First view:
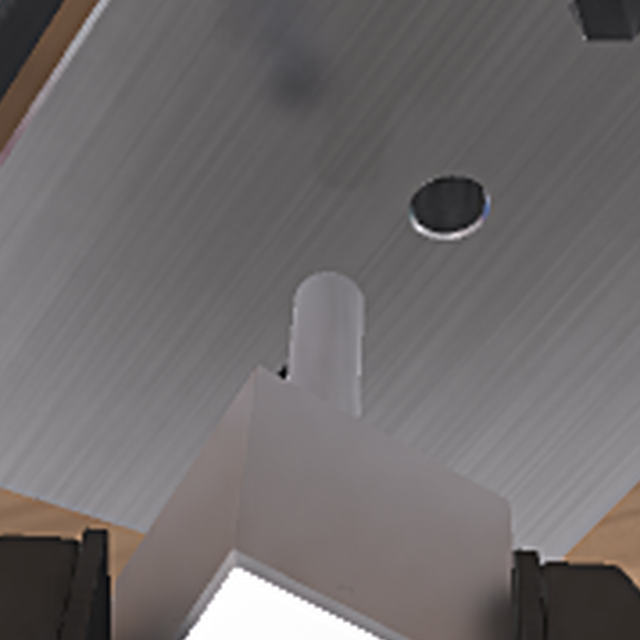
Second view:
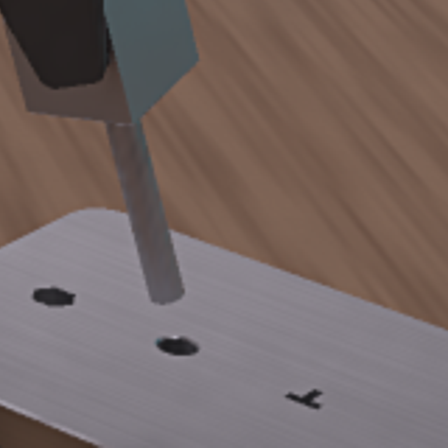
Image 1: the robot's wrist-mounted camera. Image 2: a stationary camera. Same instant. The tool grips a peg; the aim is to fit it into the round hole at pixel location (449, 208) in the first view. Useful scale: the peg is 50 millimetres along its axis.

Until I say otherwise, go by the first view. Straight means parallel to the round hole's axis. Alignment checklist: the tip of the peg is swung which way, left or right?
right
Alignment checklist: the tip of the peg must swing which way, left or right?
left
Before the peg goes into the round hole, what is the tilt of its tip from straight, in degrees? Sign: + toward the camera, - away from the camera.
-18°
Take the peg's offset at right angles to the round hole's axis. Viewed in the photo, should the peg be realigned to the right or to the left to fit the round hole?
Right
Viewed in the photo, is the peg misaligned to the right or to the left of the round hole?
Left
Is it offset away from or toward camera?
Toward
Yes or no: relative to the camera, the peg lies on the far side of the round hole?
No
